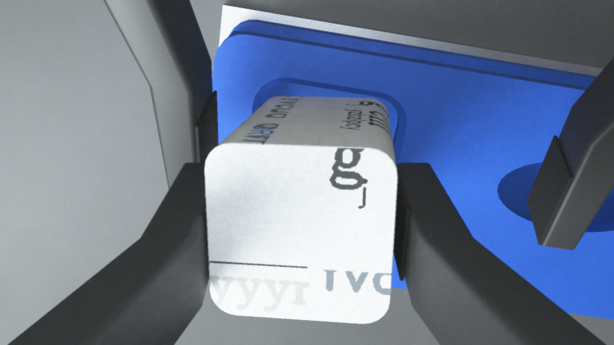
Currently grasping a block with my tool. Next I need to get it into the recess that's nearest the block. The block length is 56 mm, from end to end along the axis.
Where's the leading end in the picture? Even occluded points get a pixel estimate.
(323, 158)
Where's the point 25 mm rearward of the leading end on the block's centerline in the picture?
(314, 185)
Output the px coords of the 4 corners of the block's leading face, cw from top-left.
(261, 95), (389, 98), (383, 220), (262, 214)
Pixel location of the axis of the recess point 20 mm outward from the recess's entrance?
(322, 187)
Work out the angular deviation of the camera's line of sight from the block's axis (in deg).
16
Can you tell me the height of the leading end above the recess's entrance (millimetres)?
5.1
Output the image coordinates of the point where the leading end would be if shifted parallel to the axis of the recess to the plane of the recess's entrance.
(323, 152)
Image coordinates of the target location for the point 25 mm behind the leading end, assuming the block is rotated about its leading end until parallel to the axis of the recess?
(323, 199)
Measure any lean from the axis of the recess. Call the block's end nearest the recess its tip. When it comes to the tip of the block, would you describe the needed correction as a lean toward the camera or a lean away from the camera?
Toward
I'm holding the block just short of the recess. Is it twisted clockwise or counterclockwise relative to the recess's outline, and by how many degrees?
Counterclockwise, 9 degrees.
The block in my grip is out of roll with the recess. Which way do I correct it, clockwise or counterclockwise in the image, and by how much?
Clockwise, by 9°.
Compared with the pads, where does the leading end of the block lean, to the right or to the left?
right
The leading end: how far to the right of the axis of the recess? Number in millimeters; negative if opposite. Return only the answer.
0.3
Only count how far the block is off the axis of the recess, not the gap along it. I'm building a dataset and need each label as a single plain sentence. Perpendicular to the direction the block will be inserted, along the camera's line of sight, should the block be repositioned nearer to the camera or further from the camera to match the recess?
It should be repositioned further from the camera.
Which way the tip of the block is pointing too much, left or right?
It points too much to the right.
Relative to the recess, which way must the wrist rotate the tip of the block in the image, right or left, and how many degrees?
Left, 5 degrees
